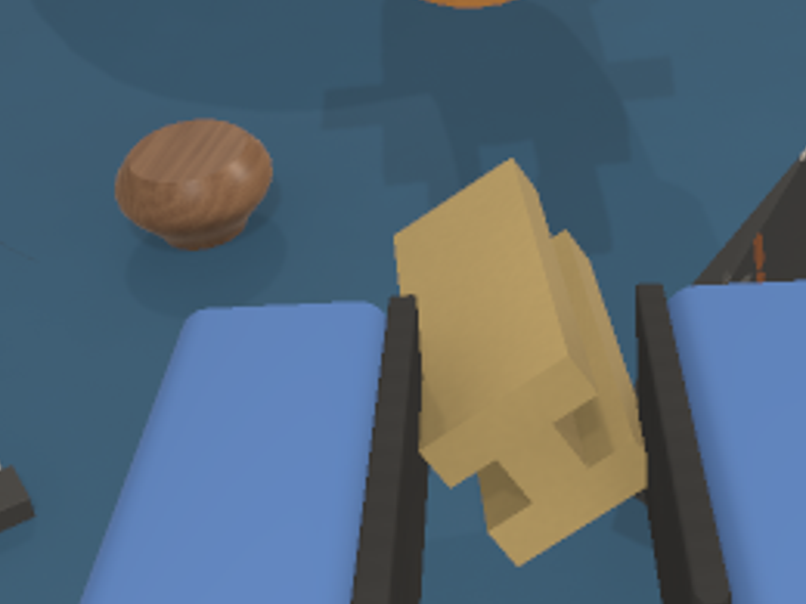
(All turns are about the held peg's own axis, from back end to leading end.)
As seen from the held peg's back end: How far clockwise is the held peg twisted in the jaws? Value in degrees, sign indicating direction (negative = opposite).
-31.2
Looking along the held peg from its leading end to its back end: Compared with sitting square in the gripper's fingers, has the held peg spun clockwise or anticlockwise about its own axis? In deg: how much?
31.2° clockwise
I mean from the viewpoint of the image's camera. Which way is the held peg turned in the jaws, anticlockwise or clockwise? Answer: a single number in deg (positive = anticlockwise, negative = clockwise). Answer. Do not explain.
31.2
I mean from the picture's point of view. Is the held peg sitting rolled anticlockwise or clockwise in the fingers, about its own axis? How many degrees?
31.2° anticlockwise
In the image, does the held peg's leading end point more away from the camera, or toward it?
Away
